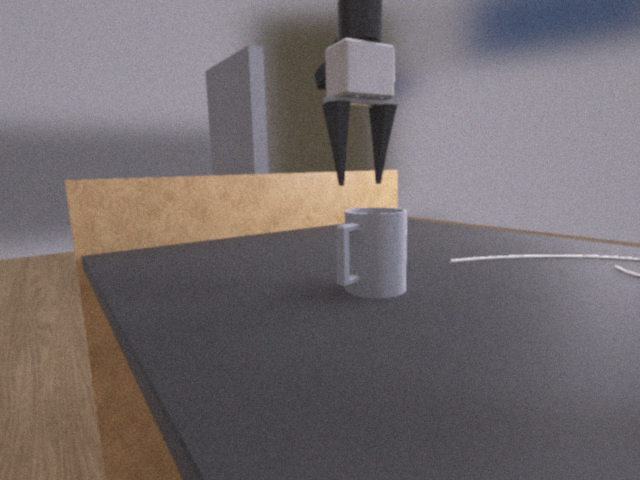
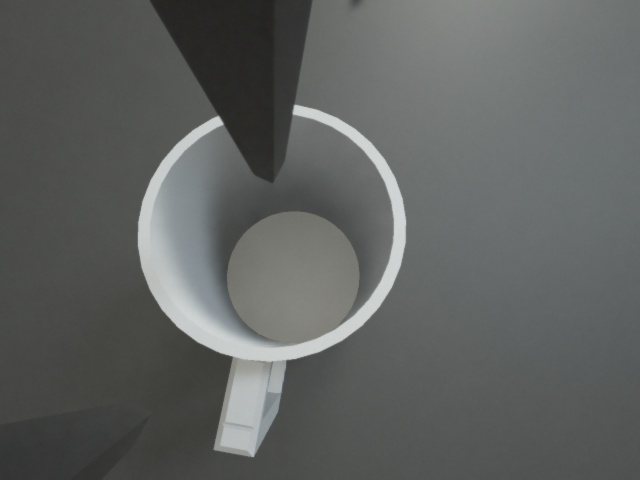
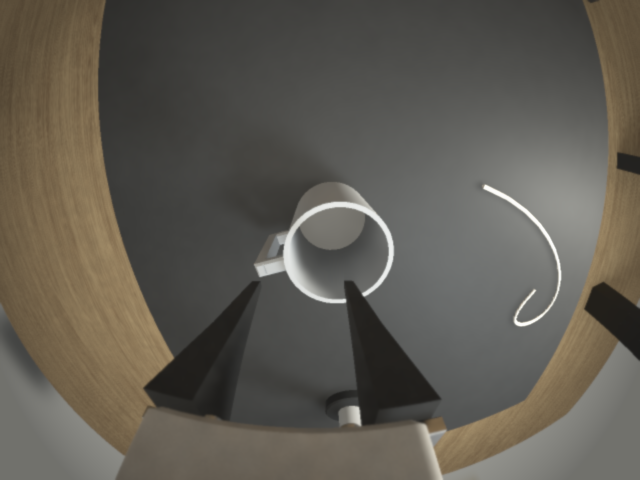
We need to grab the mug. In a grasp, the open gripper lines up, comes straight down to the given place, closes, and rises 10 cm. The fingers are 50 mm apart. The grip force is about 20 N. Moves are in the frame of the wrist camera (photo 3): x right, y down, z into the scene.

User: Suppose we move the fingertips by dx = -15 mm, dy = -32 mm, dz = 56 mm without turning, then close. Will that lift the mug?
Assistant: Yes
